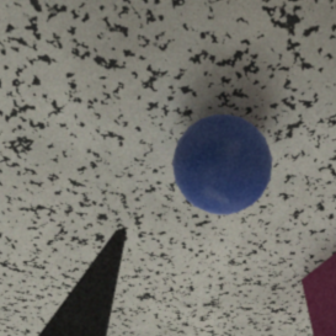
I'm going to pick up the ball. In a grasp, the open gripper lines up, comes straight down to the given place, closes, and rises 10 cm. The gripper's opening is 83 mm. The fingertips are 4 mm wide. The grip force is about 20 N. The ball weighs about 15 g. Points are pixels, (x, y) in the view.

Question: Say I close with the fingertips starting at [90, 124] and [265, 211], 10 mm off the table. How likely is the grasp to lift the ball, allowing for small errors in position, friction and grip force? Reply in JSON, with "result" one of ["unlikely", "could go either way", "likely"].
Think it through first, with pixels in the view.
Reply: Way in: clear.
The fingers overlap it by 17 mm from their tips.
They only catch its edge, so the first finger pushes it aside.
Answer: {"result": "unlikely"}
